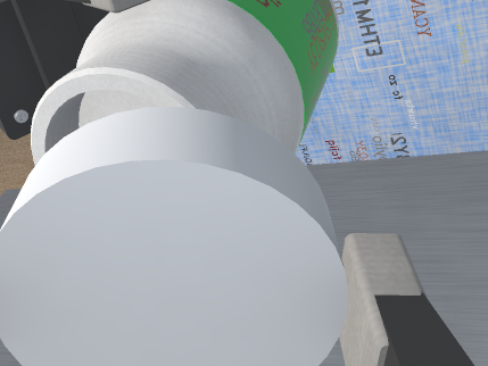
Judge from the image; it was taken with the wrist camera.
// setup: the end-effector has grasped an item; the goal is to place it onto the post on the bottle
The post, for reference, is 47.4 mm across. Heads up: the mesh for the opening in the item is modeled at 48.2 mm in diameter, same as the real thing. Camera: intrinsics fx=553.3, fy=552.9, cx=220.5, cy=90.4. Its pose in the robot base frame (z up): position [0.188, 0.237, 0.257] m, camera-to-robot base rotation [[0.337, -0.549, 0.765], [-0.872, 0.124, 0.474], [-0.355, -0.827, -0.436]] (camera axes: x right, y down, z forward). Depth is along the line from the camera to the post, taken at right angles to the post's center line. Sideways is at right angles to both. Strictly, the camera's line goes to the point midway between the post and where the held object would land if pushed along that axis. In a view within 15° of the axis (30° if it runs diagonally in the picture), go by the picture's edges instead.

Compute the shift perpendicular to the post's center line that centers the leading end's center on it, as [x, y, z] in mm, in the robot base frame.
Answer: [-0.8, 19.0, 3.5]
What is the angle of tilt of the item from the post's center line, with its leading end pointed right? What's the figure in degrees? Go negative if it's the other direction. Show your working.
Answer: Leading end at [174, 242]
10 mm back along its center line: [169, 288]
If it were straight, that would be at [148, 284]
The difference has a component of 19.2 px right
At about 6.66 px/mm, that's 19.2 / 6.66 = 2.9 mm
Its rear end leans asin(2.9 / 10) = 17° that way, so its leading end points left
Final answer: -17
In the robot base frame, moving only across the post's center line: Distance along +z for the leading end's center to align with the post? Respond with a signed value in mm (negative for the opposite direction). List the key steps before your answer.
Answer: Move right ≈ -14.6 mm, along [-0.07, -0.63, -0.77]
Move farther from the camera ≈ 12.6 mm, along [-0.14, 0.77, -0.62]
z: -14.6 × -0.77 + 12.6 × -0.62 = 3.4 mm
Final answer: 3.4
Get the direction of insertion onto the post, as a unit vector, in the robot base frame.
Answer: [0.99, 0.07, -0.15]
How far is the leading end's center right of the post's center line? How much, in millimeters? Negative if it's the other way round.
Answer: 14.6
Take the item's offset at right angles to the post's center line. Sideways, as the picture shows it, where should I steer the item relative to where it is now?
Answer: Further left
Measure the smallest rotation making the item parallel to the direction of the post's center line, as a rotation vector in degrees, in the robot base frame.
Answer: [-3, 7, -17]
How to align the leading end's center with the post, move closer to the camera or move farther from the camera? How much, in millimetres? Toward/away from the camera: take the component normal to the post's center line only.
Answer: 12.6 mm farther
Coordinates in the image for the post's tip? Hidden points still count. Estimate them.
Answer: [125, 174]
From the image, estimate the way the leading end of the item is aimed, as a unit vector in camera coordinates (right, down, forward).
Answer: [0.00, -0.46, 0.89]
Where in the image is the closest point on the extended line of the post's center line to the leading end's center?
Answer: [76, 230]
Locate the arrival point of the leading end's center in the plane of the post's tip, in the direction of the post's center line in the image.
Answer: [212, 180]
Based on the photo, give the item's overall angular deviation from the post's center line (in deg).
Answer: 19
